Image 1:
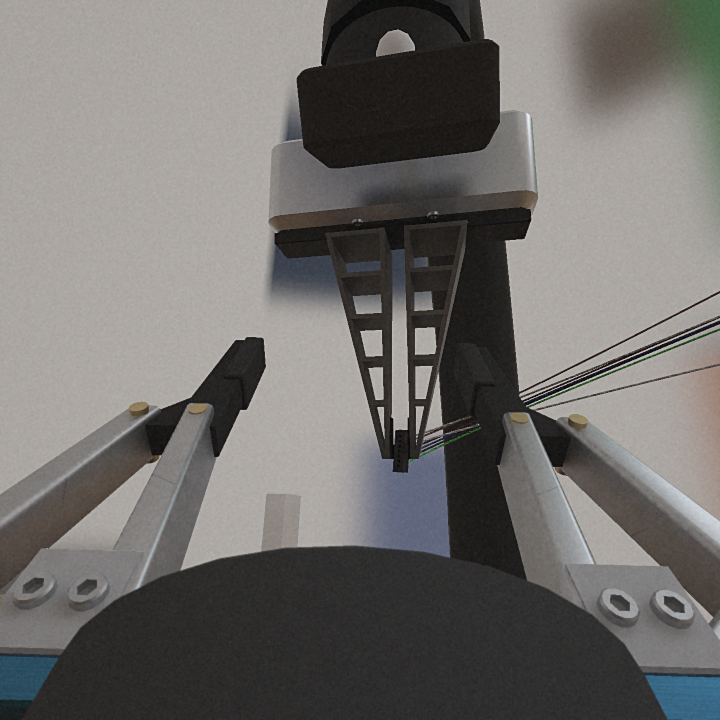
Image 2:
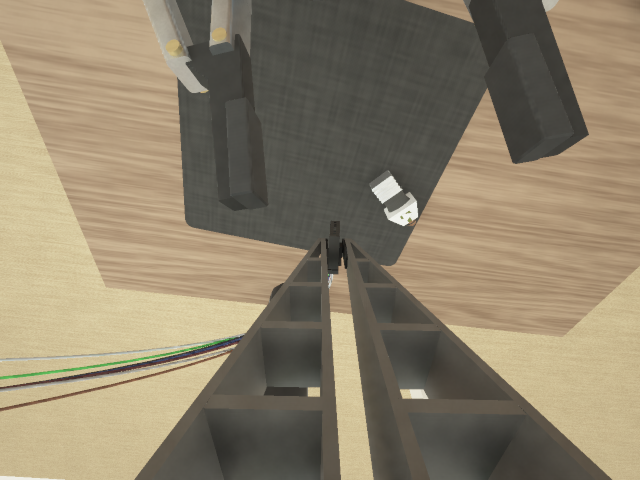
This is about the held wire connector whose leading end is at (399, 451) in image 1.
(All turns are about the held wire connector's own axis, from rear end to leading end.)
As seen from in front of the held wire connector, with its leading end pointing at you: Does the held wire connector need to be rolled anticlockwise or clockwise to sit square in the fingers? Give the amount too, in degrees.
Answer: 4° anticlockwise
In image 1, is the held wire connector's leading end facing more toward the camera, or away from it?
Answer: Toward
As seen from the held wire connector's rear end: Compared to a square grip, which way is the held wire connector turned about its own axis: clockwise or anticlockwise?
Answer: Anticlockwise
